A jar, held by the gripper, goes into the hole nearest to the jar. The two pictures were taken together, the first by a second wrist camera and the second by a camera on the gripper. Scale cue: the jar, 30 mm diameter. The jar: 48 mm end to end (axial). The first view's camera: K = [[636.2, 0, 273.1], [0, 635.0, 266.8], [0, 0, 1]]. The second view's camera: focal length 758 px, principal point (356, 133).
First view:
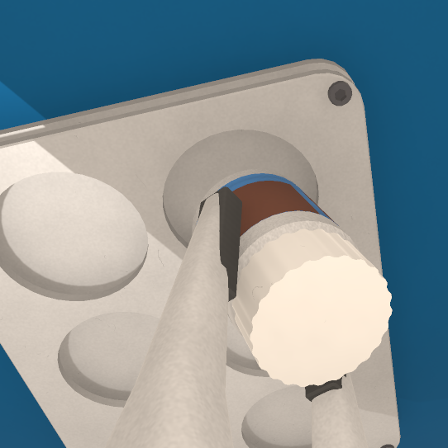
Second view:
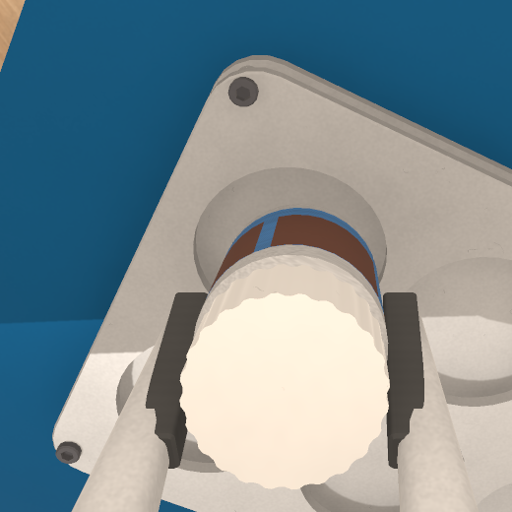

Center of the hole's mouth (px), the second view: (290, 254)
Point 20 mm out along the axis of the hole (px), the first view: (248, 246)
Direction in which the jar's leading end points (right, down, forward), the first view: [-0.32, -0.45, 0.84]
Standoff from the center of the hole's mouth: 0.0071 m
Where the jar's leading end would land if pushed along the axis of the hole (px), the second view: (302, 255)
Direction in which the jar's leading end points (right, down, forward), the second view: [-0.03, -0.15, 0.99]
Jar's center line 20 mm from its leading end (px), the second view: (295, 313)
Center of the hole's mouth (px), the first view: (241, 202)
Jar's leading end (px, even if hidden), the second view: (300, 274)
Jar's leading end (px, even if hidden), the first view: (249, 224)
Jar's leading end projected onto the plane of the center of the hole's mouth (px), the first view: (247, 209)
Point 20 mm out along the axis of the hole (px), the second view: (282, 313)
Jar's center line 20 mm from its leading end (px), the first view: (275, 258)
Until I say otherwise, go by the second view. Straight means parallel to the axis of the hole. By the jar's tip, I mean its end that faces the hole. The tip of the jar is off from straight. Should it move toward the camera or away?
toward
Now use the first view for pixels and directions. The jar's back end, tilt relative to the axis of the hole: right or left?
Right
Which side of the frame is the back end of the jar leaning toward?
Right
